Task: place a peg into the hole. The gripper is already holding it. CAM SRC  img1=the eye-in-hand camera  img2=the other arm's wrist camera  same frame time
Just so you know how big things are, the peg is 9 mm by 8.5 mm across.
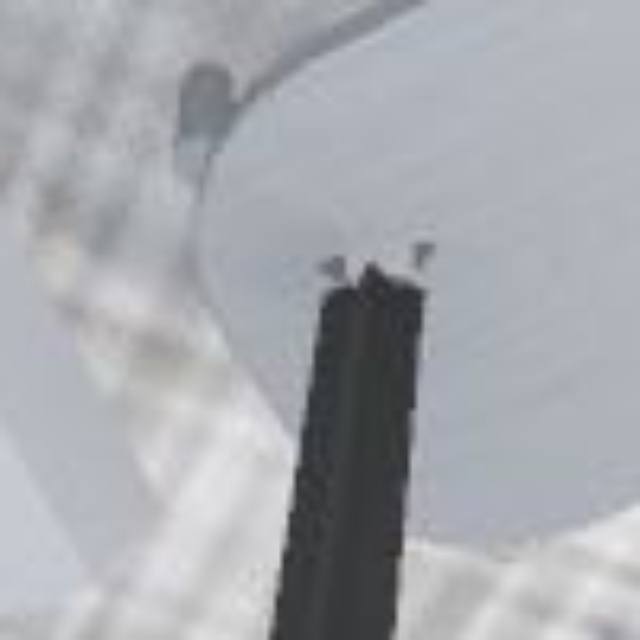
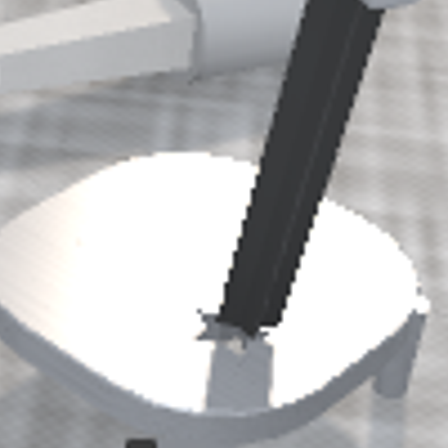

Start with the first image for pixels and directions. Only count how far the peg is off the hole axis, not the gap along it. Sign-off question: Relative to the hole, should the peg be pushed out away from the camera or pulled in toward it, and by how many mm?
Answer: In toward the camera, 1.9 mm
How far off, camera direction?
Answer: 1.9 mm too far from the camera.
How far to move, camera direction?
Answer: 1.9 mm toward the camera.
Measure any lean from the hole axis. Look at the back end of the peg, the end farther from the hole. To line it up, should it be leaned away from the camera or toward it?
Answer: Toward it
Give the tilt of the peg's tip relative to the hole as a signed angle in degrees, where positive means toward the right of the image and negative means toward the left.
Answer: +5°
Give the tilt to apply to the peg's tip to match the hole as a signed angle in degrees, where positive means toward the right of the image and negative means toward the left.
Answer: -5°
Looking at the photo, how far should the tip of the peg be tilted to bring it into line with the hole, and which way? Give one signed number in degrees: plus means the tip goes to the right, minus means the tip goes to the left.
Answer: -5°
